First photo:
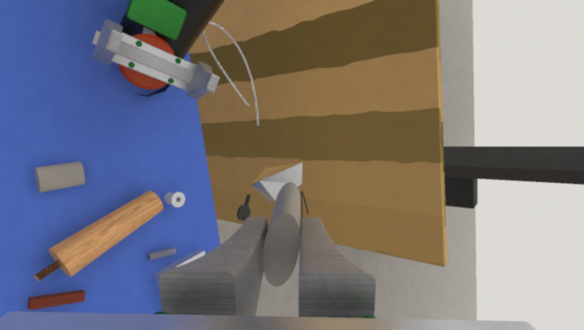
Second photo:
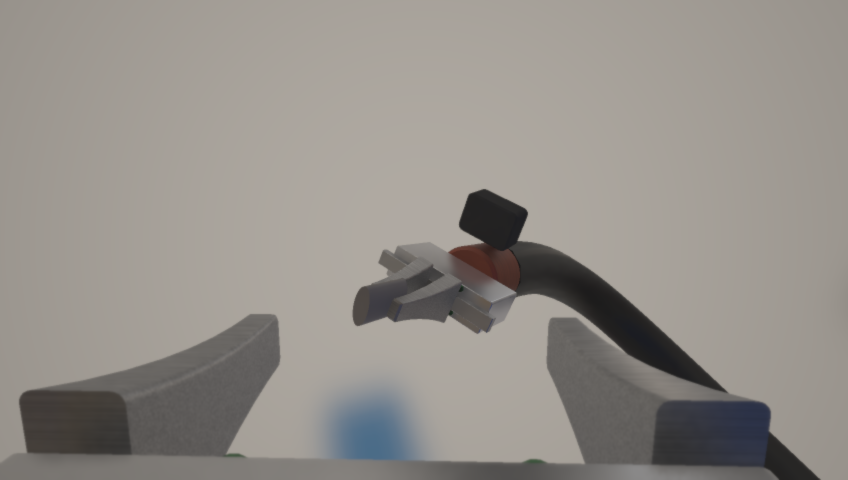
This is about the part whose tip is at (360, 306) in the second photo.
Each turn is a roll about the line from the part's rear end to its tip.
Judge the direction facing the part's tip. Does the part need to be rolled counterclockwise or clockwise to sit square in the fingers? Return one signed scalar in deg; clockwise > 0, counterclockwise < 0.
+9

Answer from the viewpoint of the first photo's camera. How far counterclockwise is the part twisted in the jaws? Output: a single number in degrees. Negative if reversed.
-9
